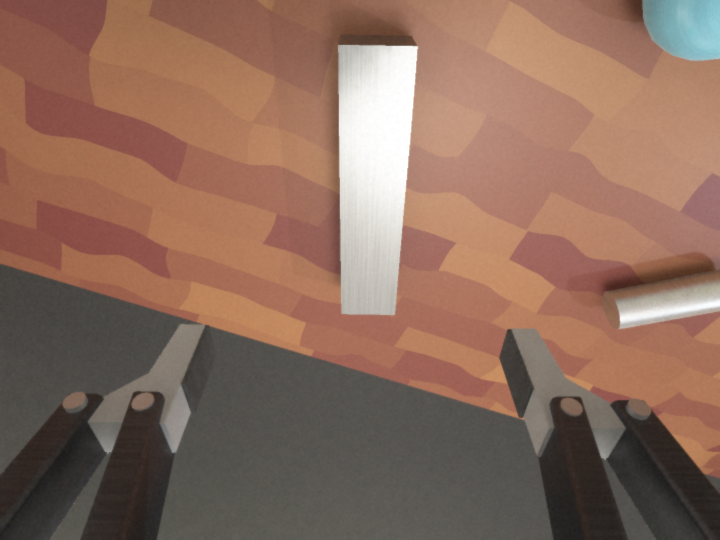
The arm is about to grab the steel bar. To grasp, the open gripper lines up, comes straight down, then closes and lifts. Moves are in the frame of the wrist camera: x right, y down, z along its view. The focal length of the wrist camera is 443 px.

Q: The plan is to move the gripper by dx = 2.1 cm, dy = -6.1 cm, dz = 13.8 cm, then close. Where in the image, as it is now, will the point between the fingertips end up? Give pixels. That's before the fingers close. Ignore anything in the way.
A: [394, 201]

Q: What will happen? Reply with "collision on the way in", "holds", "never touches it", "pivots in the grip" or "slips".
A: holds

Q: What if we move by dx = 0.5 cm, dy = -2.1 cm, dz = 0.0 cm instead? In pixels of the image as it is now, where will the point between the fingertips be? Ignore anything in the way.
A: [376, 265]

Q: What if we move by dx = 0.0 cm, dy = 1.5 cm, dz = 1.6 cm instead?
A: [359, 378]

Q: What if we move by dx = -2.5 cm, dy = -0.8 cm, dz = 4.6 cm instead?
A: [294, 301]

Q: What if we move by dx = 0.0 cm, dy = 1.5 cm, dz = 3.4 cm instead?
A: [358, 366]
